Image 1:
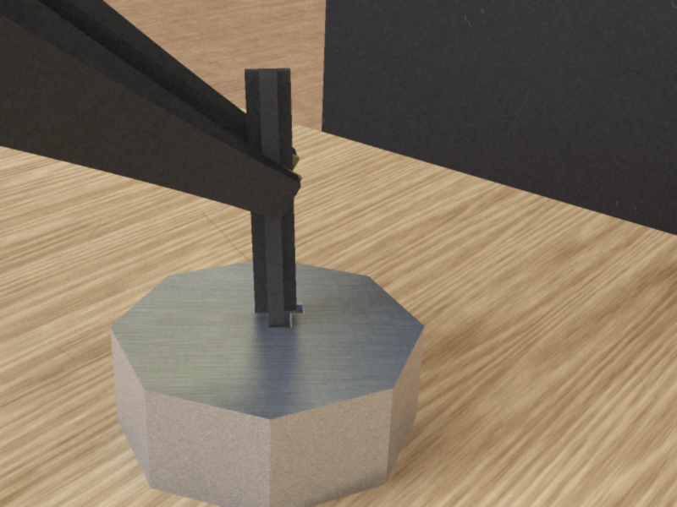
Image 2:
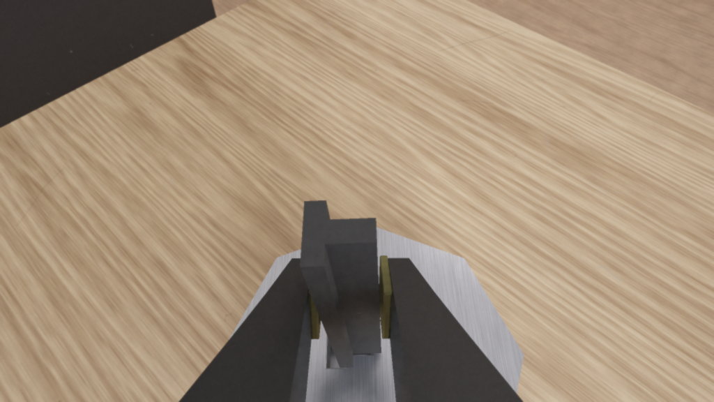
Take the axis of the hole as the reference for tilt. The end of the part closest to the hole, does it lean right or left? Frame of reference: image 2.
It leans right.

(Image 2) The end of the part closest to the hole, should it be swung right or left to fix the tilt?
It should be swung left.

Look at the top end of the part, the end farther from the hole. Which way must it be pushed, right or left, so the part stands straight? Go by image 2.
Right

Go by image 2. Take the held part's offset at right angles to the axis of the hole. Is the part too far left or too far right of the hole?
right

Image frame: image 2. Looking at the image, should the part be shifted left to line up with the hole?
Yes

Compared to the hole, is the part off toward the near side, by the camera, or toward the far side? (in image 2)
Toward the near side, 1 mm.

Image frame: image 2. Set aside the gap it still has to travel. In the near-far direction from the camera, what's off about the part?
It's too near the camera.

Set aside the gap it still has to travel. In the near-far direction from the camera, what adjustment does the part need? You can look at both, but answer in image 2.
Move it farther from the camera.

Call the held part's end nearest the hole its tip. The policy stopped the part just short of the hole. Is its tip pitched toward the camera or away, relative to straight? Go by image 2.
Its tip is pitched away from the camera.

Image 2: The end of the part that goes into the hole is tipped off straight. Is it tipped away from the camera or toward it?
away

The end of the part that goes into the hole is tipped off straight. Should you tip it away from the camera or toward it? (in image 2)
toward
